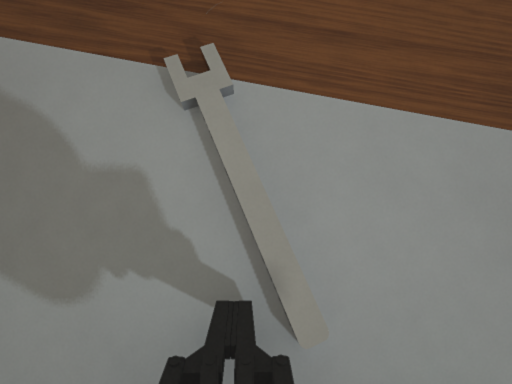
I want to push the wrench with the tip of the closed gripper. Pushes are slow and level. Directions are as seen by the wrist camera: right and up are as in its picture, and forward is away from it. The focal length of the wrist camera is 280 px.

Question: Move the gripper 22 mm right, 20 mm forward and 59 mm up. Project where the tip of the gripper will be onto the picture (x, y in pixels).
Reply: [270, 202]

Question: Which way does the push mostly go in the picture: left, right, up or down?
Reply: up

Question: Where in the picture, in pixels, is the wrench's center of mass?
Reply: [237, 163]

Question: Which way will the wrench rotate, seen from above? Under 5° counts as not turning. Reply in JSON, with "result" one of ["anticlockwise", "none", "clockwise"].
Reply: {"result": "anticlockwise"}
